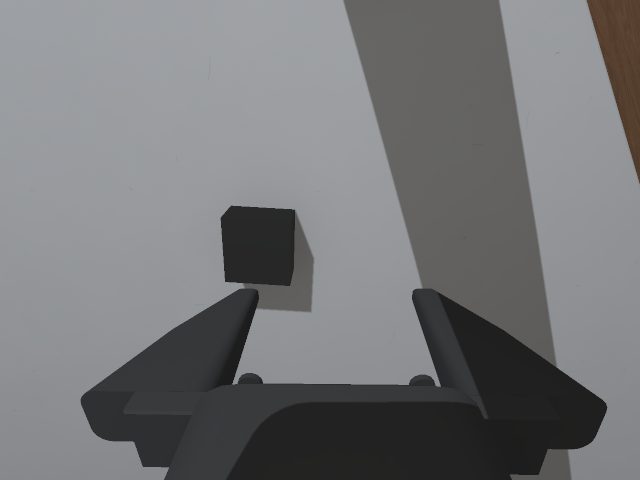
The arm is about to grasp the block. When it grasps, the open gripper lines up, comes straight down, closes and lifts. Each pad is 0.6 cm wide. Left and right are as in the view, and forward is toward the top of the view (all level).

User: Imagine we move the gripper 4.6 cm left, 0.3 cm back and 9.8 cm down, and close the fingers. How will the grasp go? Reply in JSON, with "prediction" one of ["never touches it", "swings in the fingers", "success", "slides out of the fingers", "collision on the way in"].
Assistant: {"prediction": "success"}
